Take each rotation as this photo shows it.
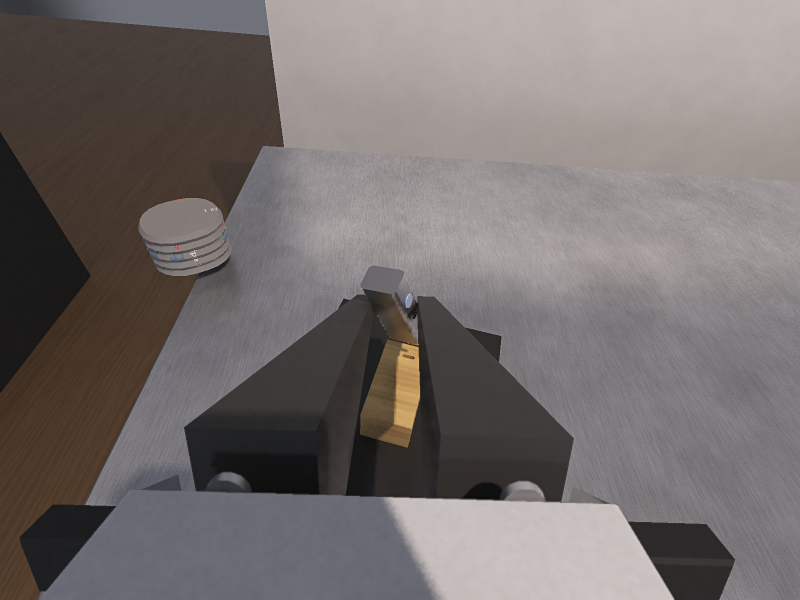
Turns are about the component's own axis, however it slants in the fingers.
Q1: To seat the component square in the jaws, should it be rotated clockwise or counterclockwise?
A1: Counterclockwise
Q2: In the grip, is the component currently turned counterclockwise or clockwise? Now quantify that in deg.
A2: Clockwise, 20 degrees
